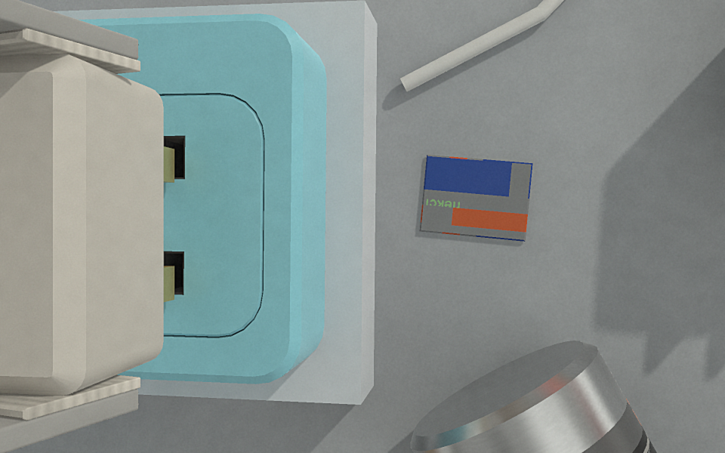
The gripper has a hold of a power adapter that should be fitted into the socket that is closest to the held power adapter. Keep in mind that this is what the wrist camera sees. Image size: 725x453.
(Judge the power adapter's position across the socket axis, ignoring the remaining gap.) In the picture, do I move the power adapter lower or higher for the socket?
Move it higher in the picture.
